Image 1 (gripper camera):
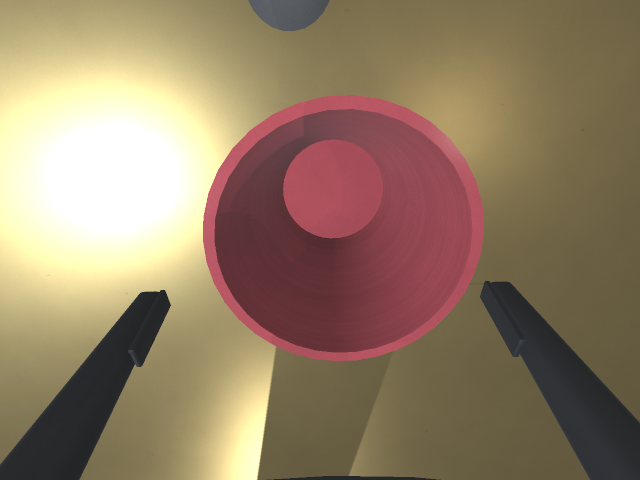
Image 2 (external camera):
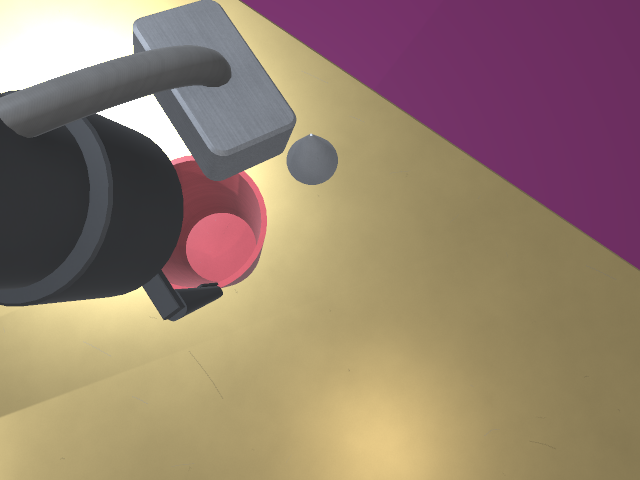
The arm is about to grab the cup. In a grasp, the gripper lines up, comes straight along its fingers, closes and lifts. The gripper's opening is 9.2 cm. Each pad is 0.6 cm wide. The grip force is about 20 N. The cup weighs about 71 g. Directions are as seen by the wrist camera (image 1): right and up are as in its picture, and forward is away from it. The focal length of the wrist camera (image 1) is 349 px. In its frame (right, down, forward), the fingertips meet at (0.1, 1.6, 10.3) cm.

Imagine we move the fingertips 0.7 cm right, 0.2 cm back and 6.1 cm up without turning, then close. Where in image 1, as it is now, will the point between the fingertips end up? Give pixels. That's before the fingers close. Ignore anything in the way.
(348, 80)

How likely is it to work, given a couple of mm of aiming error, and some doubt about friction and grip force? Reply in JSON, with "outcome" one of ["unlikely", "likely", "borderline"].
{"outcome": "unlikely"}
